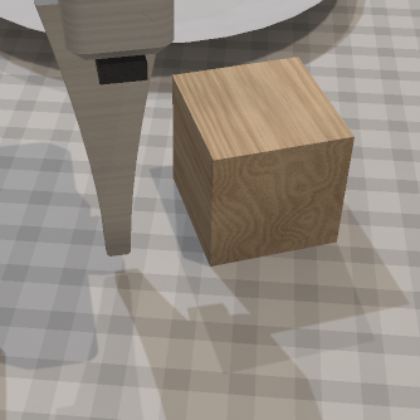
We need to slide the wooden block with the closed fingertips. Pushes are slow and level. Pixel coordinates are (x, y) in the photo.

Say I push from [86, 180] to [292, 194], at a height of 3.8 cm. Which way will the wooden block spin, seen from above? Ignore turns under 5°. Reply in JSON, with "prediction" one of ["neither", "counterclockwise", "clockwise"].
{"prediction": "counterclockwise"}

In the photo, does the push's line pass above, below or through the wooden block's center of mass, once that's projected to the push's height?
Below it

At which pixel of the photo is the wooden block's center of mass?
[255, 159]

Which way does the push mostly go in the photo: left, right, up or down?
right
